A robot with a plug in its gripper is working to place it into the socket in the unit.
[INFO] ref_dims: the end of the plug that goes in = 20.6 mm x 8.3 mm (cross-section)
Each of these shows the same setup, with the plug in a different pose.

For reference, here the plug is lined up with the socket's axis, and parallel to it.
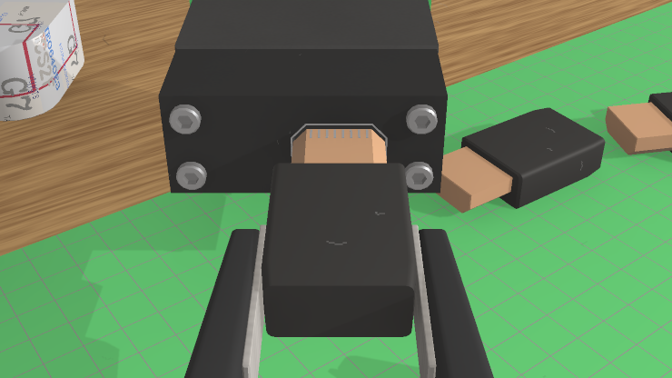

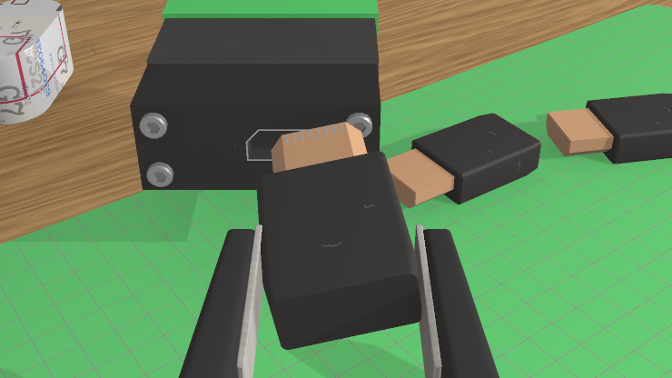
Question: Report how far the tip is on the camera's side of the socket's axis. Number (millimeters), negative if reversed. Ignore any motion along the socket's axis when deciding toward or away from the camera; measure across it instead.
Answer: 16.6
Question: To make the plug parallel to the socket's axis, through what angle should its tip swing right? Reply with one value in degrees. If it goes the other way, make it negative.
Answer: 7
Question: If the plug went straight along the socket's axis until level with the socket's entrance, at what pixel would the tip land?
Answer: [319, 90]
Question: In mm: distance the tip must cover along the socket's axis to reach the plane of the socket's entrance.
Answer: 24.5 mm

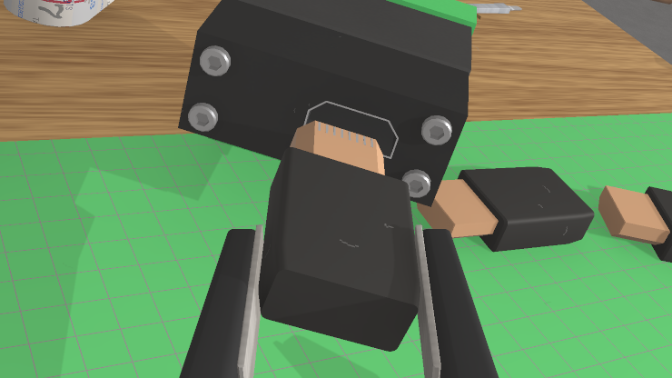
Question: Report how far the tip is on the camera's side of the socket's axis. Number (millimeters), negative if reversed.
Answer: -1.6
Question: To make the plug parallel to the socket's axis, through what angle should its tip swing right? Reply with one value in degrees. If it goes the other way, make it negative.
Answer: 9
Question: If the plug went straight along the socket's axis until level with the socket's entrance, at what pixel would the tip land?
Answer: [342, 131]
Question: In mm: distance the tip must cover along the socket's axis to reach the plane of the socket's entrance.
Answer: 6.0 mm

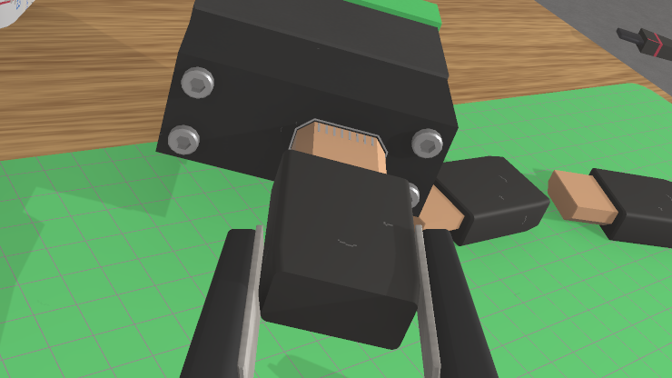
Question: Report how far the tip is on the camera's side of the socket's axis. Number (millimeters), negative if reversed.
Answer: 0.1
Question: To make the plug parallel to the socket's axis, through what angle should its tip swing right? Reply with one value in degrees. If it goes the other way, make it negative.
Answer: 0
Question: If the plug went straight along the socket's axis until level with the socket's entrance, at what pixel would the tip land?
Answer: [340, 144]
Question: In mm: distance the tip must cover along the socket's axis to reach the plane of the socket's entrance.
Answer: 0.2 mm

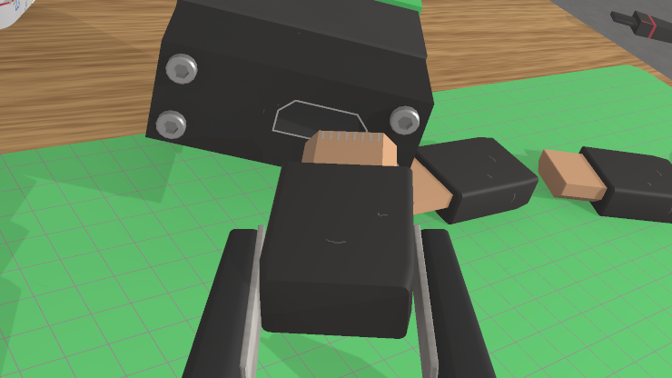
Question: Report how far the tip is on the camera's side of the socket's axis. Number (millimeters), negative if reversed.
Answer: -0.6
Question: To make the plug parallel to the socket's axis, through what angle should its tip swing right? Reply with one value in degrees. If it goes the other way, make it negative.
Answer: -4
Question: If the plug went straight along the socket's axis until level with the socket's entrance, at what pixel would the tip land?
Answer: [350, 126]
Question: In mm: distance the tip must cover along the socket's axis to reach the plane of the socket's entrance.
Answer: 9.1 mm

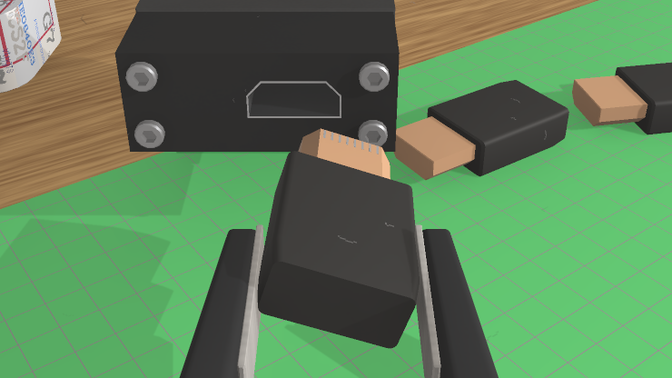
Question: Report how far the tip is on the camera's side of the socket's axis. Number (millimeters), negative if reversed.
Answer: -8.3
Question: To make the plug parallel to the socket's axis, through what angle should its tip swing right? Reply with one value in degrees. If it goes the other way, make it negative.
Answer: -2
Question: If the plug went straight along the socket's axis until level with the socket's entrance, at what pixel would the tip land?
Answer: [345, 132]
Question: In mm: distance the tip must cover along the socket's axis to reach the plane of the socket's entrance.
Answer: 8.8 mm
